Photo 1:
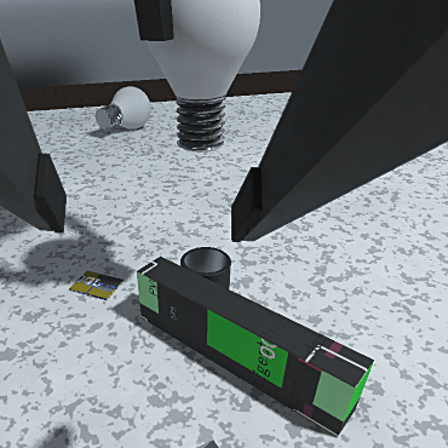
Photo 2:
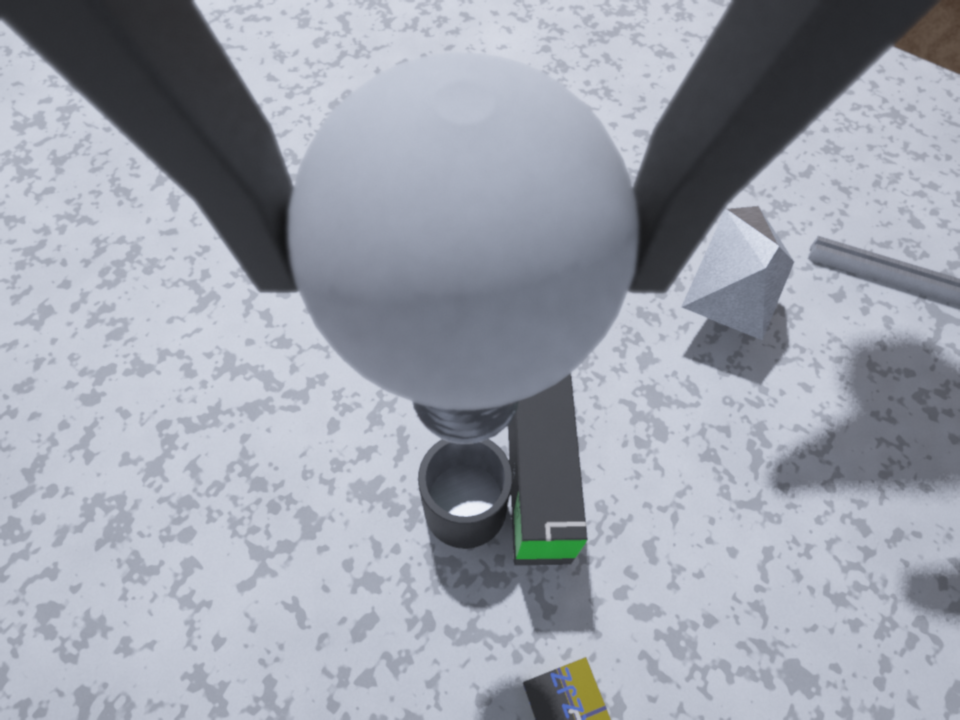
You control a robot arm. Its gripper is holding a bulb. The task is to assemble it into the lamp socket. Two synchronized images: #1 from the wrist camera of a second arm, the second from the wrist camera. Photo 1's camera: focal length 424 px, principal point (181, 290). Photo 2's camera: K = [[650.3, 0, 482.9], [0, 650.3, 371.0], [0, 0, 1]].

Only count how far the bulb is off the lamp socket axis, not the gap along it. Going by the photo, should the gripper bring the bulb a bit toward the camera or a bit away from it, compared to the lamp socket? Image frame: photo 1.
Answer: A bit toward the camera, 3.0 mm.
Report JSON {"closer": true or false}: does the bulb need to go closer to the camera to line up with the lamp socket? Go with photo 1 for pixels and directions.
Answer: {"closer": true}
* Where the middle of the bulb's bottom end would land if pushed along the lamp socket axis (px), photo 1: (199, 257)
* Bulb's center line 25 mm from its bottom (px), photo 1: (200, 94)
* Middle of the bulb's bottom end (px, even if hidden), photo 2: (465, 395)
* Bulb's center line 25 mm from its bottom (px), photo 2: (464, 343)
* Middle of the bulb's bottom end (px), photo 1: (200, 144)
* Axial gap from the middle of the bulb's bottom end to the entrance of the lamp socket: 73.5 mm
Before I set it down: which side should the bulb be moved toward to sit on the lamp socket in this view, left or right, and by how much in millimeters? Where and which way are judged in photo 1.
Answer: Right, 3.8 millimeters
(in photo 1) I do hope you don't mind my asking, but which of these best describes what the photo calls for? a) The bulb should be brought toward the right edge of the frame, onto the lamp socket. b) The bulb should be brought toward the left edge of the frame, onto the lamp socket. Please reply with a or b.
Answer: a
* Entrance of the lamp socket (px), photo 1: (205, 260)
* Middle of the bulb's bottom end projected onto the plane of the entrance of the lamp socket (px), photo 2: (465, 490)
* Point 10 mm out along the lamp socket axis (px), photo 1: (205, 247)
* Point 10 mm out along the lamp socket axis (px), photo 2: (465, 466)
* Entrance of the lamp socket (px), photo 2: (465, 476)
